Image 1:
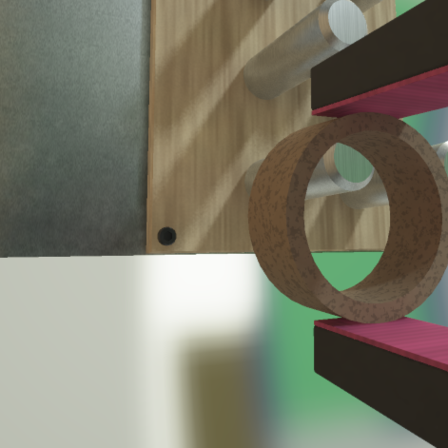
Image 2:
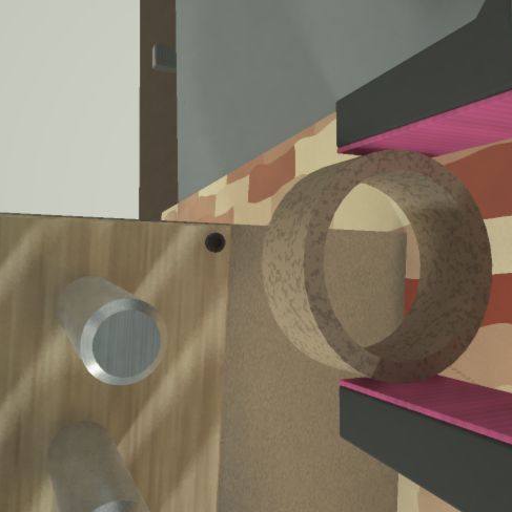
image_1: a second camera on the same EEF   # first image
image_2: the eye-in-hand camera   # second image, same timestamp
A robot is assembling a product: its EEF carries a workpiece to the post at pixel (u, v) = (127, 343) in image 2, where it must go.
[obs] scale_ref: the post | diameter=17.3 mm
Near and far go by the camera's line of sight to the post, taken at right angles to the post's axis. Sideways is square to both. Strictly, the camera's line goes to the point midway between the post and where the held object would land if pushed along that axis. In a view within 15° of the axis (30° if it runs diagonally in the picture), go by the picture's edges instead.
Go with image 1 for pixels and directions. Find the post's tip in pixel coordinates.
(354,158)
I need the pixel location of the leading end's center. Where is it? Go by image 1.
(330,215)
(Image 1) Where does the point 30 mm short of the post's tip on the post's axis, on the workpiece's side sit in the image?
(434,136)
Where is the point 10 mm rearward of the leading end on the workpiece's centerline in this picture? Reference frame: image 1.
(363,215)
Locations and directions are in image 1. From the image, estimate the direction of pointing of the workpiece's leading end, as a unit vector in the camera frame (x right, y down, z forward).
[-0.43, 0.09, 0.90]
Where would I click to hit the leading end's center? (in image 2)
(354,264)
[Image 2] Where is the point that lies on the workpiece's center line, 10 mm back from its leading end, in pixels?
(389,264)
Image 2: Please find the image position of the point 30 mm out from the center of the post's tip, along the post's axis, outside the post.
(167,381)
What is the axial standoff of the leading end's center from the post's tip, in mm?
32.8
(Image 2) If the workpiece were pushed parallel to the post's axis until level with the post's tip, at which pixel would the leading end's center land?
(272,253)
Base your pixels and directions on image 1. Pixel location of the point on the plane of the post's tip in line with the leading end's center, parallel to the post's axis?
(254,225)
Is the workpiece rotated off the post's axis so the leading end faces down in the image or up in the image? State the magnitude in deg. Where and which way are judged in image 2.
3.9 deg down
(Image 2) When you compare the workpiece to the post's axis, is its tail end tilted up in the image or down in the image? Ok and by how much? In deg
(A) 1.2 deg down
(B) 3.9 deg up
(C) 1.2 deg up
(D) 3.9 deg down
B
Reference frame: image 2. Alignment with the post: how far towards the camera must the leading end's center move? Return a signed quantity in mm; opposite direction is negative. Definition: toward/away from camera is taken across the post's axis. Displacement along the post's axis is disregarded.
22.6
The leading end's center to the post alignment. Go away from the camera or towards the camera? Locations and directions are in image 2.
towards
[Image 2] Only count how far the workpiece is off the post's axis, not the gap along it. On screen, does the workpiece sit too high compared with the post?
Yes
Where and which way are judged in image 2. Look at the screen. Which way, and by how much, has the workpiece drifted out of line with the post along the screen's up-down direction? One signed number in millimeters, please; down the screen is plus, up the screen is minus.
-27.6 mm
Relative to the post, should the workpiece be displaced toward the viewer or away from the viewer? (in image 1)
Away from the viewer
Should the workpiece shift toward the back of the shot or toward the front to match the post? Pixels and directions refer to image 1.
Toward the back
